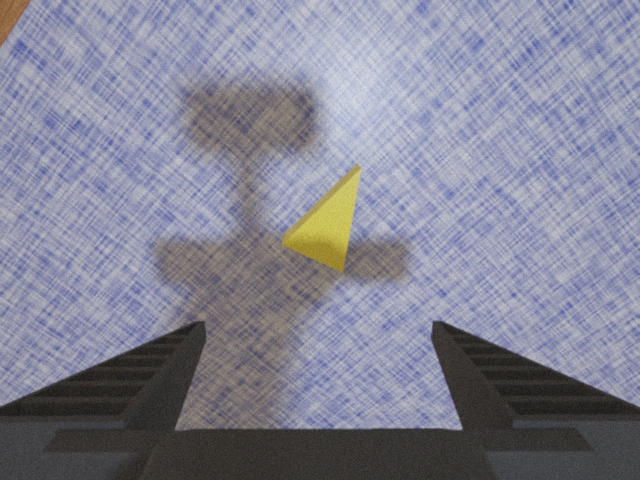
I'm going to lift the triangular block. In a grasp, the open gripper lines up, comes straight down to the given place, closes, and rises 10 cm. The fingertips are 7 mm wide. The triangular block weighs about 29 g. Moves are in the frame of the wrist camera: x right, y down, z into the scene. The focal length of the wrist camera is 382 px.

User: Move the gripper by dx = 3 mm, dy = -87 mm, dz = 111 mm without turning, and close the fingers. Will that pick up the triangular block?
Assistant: No.

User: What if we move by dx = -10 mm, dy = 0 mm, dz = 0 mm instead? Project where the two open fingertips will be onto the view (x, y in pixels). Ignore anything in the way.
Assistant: (176, 331) and (402, 330)

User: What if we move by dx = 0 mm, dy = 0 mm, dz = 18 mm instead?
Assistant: (219, 319) and (417, 318)
